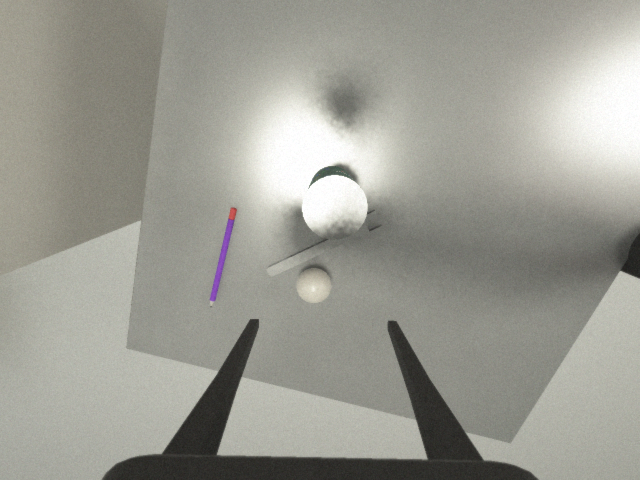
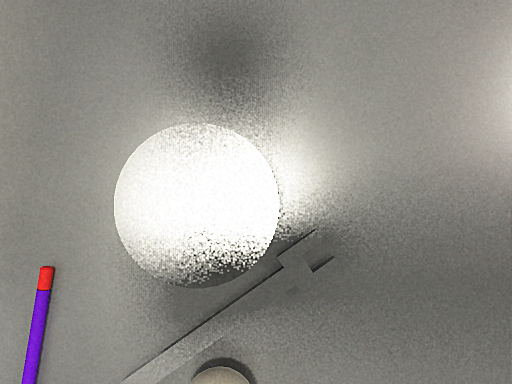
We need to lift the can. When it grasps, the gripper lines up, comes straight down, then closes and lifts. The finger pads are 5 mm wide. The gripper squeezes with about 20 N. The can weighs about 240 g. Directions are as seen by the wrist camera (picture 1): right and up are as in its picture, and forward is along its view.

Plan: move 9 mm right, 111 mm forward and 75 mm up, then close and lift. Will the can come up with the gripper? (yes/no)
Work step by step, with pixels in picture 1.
Open fingertips: (293, 205) and (369, 206)
Their height above the table: 109 mm
Way in: clear.
The fingers overlap it by 25 mm from their tips.
Width at the pads: 52 mm
Once gripped, the pads press on it head-on.
Weight: about 240 g
Center of mass: (332, 196), 3 mm horizontally from the middle of where it's gripped
The pads can hold that.
Answer: yes

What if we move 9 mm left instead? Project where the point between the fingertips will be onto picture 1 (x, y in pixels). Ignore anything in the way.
(306, 323)

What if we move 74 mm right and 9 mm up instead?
(462, 305)

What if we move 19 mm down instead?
(323, 359)

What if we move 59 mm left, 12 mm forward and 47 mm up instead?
(218, 235)
